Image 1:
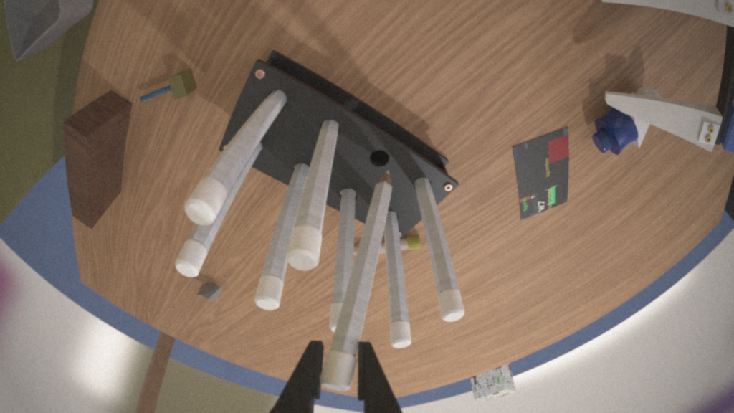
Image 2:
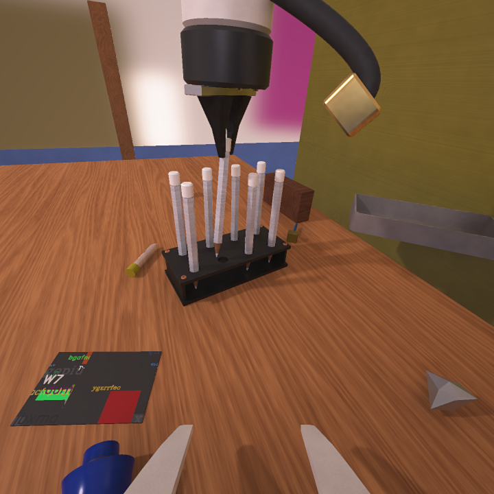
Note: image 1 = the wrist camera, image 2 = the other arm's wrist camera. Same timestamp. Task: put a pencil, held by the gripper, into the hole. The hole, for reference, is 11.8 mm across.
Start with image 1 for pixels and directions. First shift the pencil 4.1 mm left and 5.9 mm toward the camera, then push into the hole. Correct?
No. Tilt the pencil's rear end 11° right, pivoting on its leading end. Then make that move, and guide it straight in.
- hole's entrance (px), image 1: (379, 158)
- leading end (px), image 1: (387, 170)
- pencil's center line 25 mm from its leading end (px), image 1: (381, 197)
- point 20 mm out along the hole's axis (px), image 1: (381, 177)
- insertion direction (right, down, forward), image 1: [0.00, -0.65, 0.76]
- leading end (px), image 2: (216, 256)
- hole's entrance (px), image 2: (223, 259)
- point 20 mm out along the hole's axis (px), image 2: (222, 244)
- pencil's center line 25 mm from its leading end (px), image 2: (218, 235)
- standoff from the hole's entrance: 5.4 mm
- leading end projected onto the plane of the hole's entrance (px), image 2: (216, 260)
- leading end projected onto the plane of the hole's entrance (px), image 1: (387, 166)
